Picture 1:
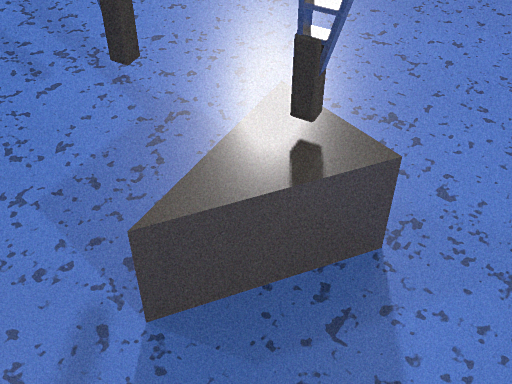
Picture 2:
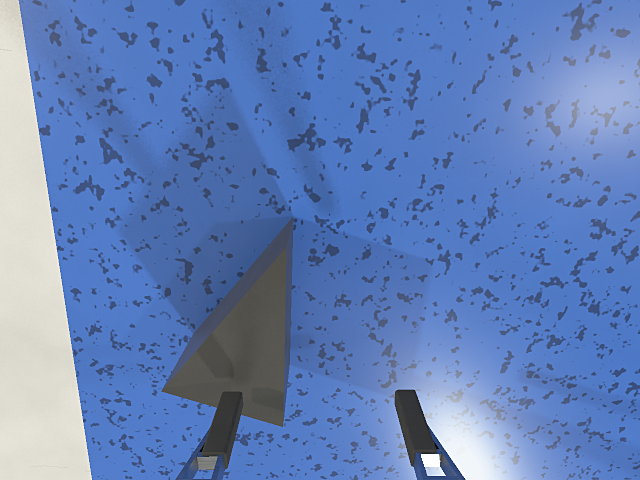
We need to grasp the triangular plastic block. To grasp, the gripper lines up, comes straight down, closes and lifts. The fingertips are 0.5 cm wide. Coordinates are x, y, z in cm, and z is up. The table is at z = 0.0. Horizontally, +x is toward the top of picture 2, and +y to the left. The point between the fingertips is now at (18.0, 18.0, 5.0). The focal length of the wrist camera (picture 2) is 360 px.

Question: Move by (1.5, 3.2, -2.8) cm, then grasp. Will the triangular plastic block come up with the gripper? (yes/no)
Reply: yes

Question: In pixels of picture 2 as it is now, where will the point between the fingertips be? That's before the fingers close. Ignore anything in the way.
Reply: (252, 329)

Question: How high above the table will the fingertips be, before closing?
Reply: 2.2 cm
